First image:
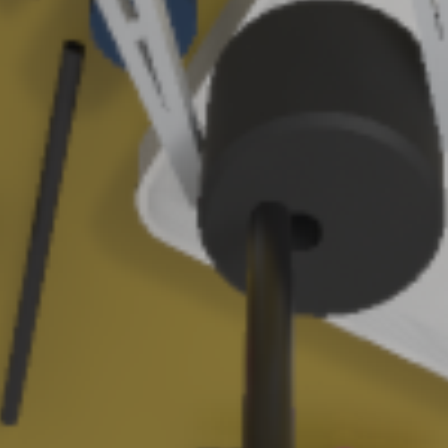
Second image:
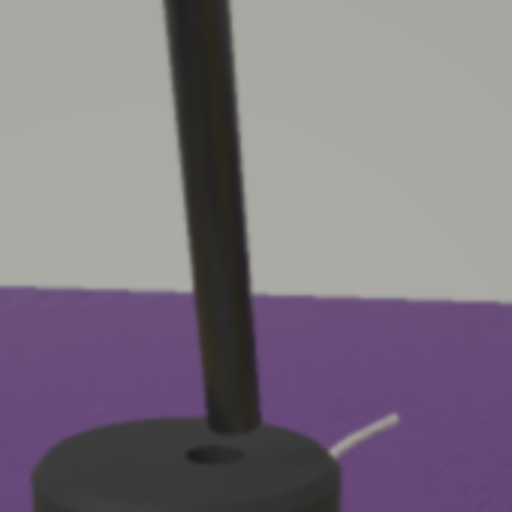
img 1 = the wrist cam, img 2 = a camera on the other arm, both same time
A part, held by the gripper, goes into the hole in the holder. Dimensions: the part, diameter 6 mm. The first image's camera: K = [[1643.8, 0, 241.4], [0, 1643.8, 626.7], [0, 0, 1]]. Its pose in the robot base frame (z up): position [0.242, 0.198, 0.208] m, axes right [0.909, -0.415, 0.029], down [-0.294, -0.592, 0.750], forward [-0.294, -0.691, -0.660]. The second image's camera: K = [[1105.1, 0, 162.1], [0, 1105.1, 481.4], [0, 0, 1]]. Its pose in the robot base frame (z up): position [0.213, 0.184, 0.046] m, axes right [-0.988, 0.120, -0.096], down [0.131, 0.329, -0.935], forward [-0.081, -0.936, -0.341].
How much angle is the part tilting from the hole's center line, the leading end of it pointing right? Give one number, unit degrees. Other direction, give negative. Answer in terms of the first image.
-1

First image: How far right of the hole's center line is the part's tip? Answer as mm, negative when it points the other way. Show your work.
Leading end at (270, 220), hole at (299, 232)
Gap along the axis ≈ 6.3 mm
Pushed straight in, it lands at (271, 193)
Its miss has a component of 28.8 px left
Scale that way ≈ 6.83 px/mm
Offset = 28.8 / 6.83 = 4.2 mm
Final answer: -4.2

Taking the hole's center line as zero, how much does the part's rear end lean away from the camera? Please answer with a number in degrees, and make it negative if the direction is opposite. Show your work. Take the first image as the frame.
If it were straight, the part would be seen about 37° from end-on
It's seen about 22° from end-on
Its rear end leans 37 - 22 = 15° toward the camera, so its leading end points away from the camera
Final answer: -15

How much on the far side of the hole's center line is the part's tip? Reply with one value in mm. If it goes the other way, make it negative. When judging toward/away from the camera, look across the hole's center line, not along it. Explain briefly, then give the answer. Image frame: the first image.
The first image: leading end at (270, 220), hole at (299, 232)
The second image: leading end at (234, 421), hole at (214, 455)
Let g be the gap along the axis, d the offset away from the first image's camera, and s the offset to the right in the first image
s ≈ -4.2 mm
In the first image it looks -1.5 mm out along the axis: 0.6 g + 0.8 d + 0.01 s = -1.5
In the second image it looks 3.7 mm out along the axis: 0.95 g + 0.3 d + 0.08 s = 3.7
Solving: g = 6.3 mm, d = -6.6 mm
Final answer: -6.6
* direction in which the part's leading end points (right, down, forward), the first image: [0.02, -0.59, 0.81]
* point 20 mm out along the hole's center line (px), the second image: (213, 286)
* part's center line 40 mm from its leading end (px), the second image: (199, 39)
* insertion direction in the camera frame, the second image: [0.02, 0.94, 0.33]
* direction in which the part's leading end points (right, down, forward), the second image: [0.11, 0.84, 0.54]
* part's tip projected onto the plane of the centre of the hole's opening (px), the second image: (234, 476)
